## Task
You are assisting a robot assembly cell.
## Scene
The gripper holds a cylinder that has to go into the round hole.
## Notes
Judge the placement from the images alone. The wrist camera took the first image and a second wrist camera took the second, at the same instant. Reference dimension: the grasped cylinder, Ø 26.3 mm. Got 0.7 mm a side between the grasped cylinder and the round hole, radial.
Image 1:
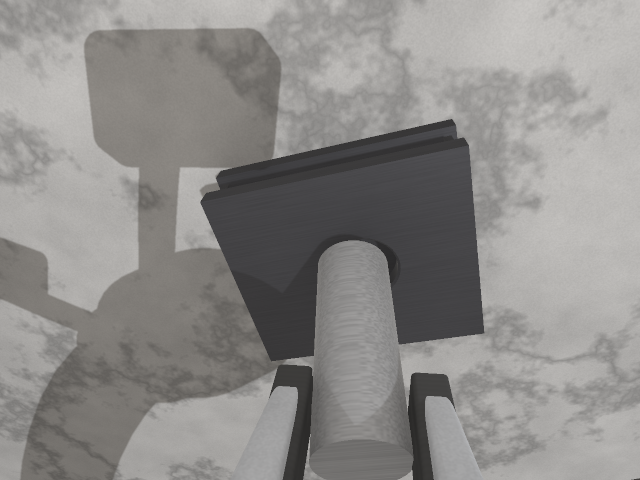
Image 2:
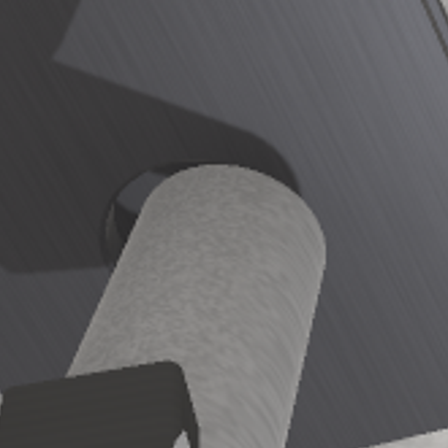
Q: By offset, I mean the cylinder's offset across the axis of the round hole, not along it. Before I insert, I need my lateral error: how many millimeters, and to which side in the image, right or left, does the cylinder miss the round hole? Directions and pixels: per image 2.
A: 5 mm, right

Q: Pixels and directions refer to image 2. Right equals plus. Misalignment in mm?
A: 5 mm

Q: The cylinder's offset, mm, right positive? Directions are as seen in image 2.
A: 5 mm

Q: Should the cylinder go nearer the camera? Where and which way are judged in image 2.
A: No

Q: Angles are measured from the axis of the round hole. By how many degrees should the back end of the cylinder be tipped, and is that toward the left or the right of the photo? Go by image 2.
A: 6.3°, toward the right.

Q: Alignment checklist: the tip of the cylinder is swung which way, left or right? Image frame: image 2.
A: right

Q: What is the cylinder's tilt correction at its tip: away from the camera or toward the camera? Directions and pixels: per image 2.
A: The tip needs 4.5° away from the camera.
